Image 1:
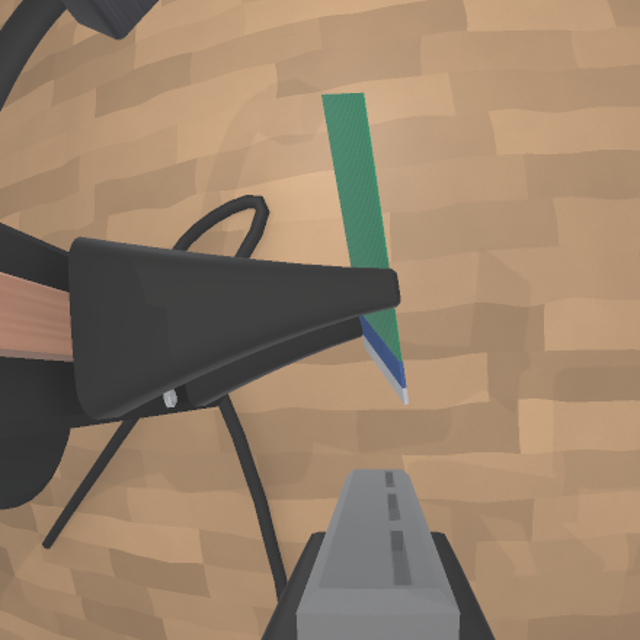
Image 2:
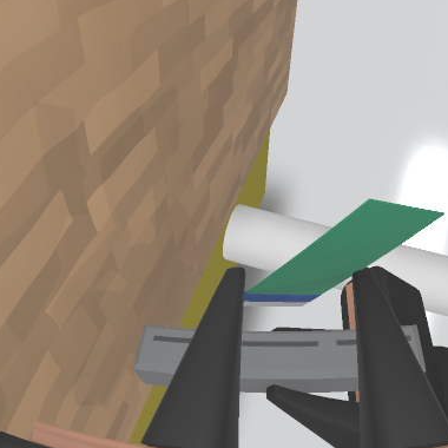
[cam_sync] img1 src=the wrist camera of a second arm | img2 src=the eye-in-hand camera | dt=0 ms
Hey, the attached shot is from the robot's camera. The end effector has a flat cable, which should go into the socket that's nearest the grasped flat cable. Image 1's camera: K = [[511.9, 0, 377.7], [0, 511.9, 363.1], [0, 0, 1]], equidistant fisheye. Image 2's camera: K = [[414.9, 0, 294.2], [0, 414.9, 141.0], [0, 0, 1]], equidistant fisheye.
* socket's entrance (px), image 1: (393, 504)
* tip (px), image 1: (384, 373)
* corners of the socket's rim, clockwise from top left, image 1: (387, 492), (396, 492), (401, 519), (389, 520)
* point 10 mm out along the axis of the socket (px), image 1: (393, 458)
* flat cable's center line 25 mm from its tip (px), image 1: (367, 265)
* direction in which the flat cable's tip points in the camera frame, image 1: [0.14, 0.83, 0.54]
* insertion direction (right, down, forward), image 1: [0.00, 1.00, -0.05]
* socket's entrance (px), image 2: (279, 343)
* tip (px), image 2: (268, 305)
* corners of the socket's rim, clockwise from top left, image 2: (242, 340), (317, 340), (318, 345), (242, 345)
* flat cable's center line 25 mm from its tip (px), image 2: (318, 272)
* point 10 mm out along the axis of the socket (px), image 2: (278, 329)
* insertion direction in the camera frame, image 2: [0.03, 0.83, 0.56]
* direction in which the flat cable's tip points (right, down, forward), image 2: [-0.56, 0.60, 0.57]
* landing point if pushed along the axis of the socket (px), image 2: (274, 348)
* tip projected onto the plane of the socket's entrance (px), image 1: (384, 502)

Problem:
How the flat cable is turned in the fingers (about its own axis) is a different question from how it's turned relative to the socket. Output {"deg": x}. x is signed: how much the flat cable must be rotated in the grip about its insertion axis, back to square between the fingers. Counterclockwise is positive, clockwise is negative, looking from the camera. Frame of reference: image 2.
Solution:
{"deg": -14}

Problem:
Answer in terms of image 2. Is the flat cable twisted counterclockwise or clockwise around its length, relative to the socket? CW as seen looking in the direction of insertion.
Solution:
counterclockwise

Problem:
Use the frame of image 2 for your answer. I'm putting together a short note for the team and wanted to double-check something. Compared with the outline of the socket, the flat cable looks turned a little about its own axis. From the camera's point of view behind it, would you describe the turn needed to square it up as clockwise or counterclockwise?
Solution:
Clockwise

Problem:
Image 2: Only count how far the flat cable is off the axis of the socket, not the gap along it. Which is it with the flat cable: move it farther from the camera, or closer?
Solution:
Move it farther from the camera, 1.6 mm.

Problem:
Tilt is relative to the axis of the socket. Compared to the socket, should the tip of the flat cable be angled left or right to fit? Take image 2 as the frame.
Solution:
Right.

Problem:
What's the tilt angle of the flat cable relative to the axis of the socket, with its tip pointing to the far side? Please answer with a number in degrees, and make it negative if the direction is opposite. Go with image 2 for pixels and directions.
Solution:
15
